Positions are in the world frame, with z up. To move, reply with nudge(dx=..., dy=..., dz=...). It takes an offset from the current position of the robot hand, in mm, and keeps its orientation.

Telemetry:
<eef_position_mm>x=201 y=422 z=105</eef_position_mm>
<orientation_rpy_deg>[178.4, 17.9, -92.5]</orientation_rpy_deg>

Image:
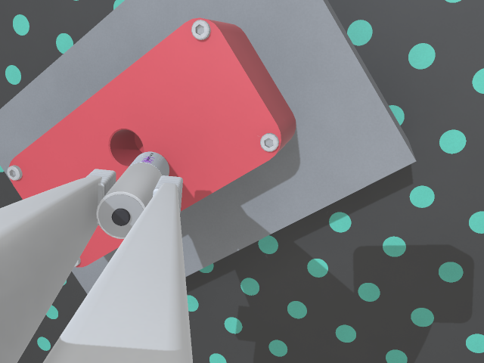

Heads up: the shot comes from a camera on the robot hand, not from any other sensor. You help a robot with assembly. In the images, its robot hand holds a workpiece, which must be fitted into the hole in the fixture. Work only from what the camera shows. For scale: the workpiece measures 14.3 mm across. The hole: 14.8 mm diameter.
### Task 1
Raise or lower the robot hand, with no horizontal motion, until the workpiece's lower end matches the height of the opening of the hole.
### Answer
nudge(dx=0, dy=0, dz=-2)
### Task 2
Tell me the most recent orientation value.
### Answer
[178.4, 17.9, -92.5]
